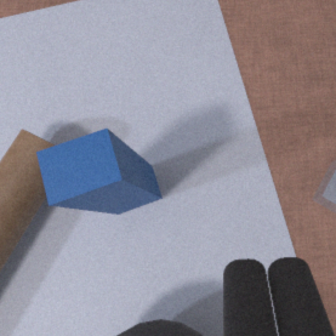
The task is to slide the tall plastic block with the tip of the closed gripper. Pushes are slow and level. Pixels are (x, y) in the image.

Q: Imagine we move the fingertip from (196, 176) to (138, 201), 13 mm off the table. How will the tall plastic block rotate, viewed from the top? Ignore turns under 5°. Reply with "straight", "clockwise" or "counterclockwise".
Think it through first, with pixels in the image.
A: In the image, it goes mostly left.
The center of mass is at (114, 180). Projected to the push's height, it's at (130, 187).
The push's line passes below the center of mass.
Pushing left, below the center of mass, turns it clockwise.
Answer: clockwise
